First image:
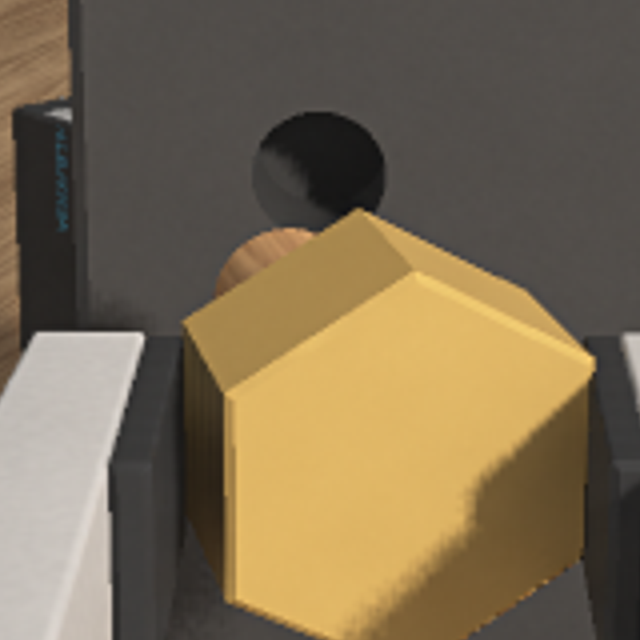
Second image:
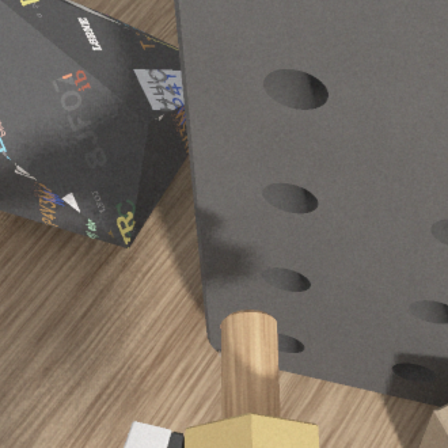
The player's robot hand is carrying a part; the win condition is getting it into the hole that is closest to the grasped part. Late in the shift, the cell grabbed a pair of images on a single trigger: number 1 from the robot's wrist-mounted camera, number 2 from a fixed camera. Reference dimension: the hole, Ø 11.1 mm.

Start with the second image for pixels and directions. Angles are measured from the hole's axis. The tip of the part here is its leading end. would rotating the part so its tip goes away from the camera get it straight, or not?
no
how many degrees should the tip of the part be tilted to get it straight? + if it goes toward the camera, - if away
+3°
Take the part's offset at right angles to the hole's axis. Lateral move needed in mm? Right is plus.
1.8 mm
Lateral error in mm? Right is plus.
-1.8 mm
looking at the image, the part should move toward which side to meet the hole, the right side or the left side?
the right side
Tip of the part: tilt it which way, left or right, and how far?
15° to the right
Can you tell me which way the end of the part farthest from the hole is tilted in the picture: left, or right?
Right
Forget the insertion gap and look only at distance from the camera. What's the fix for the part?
Move it toward the camera.
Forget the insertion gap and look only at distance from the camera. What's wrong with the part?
Too far from the camera.
